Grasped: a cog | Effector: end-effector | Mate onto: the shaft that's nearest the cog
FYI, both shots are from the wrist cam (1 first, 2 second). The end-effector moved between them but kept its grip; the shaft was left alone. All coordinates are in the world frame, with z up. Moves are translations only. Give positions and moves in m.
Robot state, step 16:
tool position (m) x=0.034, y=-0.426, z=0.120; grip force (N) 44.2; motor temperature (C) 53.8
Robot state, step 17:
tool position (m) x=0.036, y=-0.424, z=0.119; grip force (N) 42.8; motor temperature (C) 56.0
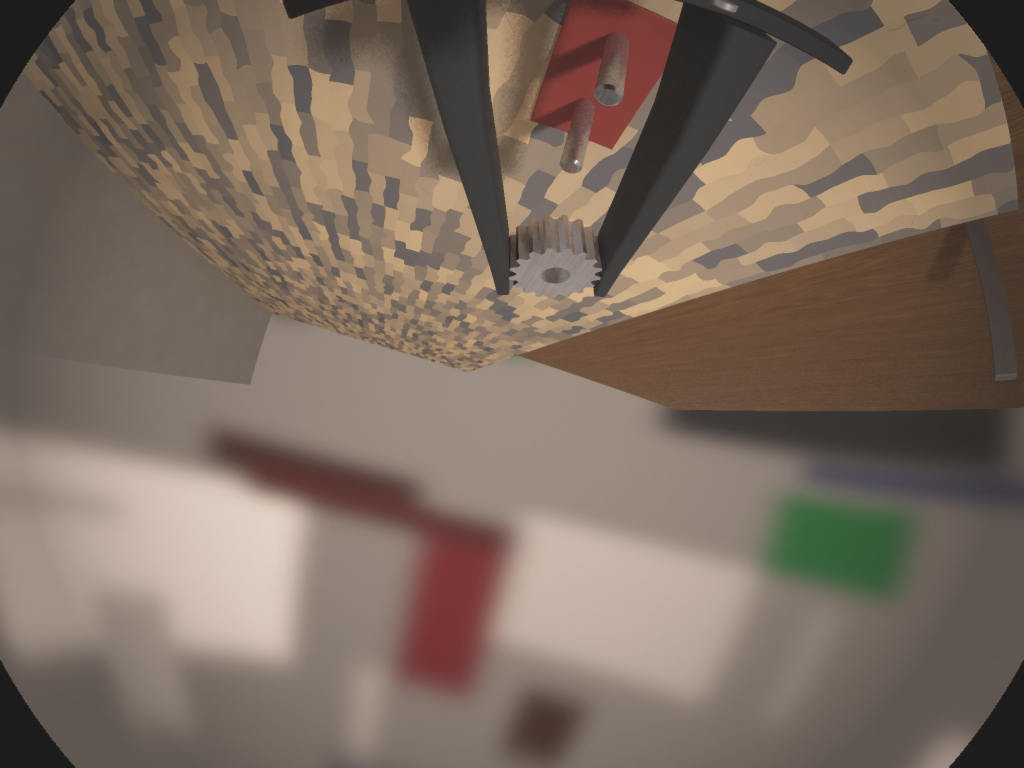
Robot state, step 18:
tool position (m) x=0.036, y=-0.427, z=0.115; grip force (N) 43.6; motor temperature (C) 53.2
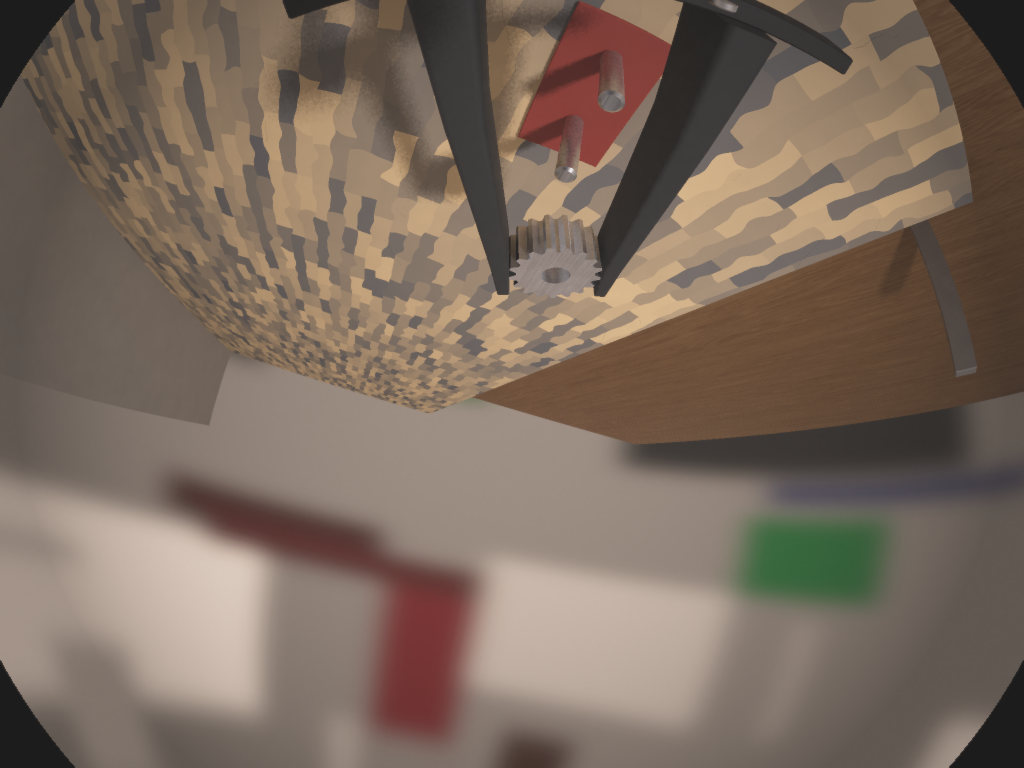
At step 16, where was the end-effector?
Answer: x=0.034, y=-0.426, z=0.120
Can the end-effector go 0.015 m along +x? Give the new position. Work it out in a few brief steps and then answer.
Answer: Now at x=0.036, y=-0.427, z=0.115
Move by x=0.015, y=0.000, z=0.000
x: 0.036 + 0.015 = 0.051
y: -0.427 + 0.000 = -0.427
z: 0.115 + 0.000 = 0.115
So: x=0.051, y=-0.427, z=0.115
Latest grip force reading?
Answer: 43.6 N
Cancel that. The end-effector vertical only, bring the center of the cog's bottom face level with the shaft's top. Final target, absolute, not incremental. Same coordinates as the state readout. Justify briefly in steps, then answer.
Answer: Now at x=0.036, y=-0.427, z=0.115
Move by x=0.000, y=0.000, z=-0.048
x: 0.036 + 0.000 = 0.036
y: -0.427 + 0.000 = -0.427
z: 0.115 - 0.048 = 0.067
So: x=0.036, y=-0.427, z=0.067
